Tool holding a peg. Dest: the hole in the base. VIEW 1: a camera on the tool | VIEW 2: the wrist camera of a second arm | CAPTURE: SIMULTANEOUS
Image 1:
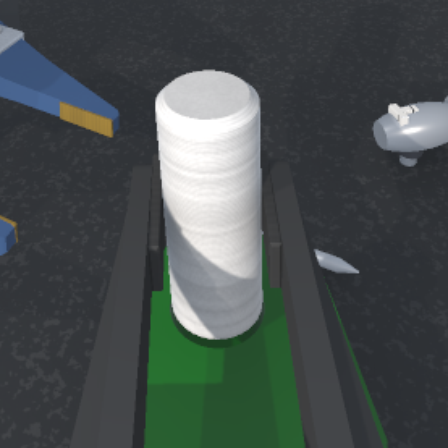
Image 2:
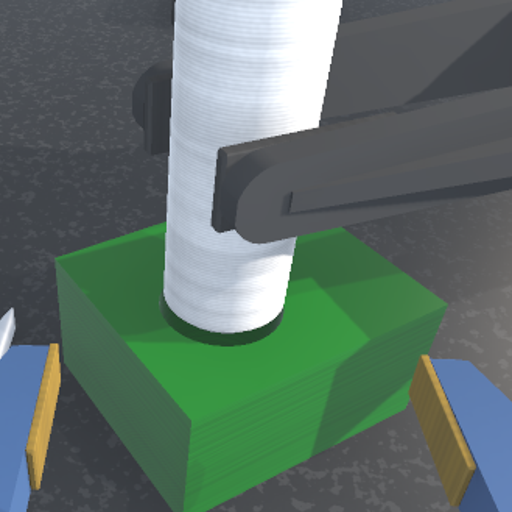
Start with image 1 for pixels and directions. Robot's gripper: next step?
It's lined up and straight, so slide it straight in.
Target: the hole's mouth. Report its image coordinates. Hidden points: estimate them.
(217, 305)
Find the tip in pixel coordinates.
(217, 304)
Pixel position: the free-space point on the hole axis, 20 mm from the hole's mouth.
(213, 242)
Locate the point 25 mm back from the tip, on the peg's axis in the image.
(213, 224)
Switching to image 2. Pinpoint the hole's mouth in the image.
(221, 303)
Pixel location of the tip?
(222, 300)
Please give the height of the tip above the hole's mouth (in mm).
0.6
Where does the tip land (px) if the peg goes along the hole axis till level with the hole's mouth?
(222, 303)
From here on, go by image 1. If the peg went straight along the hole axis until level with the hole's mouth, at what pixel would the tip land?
(217, 306)
